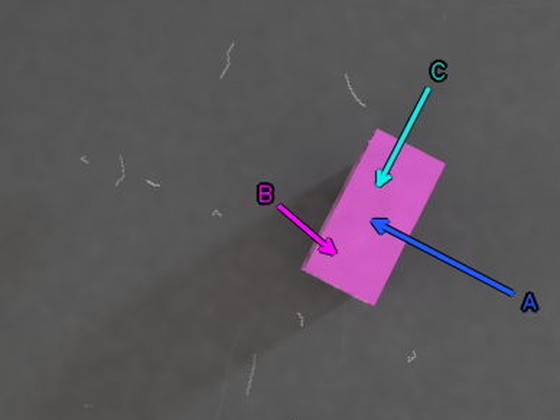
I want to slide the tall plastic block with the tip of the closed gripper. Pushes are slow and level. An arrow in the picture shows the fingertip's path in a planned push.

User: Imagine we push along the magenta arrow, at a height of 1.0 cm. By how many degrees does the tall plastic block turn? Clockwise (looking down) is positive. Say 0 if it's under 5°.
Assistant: -32
